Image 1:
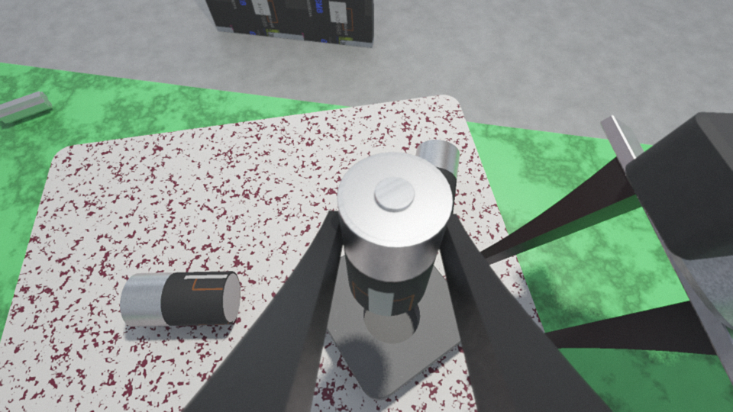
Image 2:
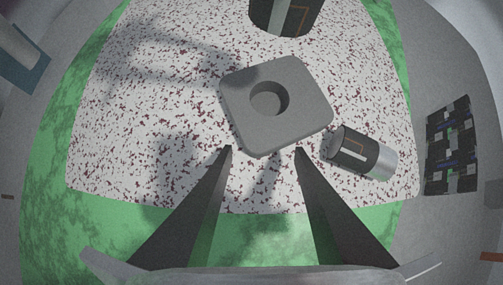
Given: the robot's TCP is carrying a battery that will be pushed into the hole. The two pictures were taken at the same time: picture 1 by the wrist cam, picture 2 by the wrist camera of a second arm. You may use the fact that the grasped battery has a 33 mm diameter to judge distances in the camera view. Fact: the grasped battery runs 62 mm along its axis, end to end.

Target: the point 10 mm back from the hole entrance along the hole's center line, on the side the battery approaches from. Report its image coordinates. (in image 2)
(271, 91)

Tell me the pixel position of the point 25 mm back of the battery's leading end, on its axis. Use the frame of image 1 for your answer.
(389, 250)

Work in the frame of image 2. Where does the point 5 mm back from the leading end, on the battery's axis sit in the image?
(282, 8)

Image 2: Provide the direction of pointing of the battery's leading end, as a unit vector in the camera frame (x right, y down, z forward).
[-0.09, 0.23, 0.97]

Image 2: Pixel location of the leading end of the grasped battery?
(280, 16)

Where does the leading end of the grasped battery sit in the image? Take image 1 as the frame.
(387, 277)

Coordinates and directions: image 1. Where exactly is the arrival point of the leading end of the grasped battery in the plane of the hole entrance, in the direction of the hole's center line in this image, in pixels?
(384, 319)

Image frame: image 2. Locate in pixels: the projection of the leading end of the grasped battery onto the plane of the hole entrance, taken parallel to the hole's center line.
(266, 92)

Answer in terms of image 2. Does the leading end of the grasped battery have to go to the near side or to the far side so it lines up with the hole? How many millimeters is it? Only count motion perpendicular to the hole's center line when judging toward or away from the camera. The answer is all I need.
4.5 mm to the near side

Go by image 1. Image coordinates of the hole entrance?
(391, 314)

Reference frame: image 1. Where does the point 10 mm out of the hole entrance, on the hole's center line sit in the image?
(392, 310)

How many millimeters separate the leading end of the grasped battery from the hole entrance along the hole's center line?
79.6 mm

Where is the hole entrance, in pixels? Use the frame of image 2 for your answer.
(269, 97)
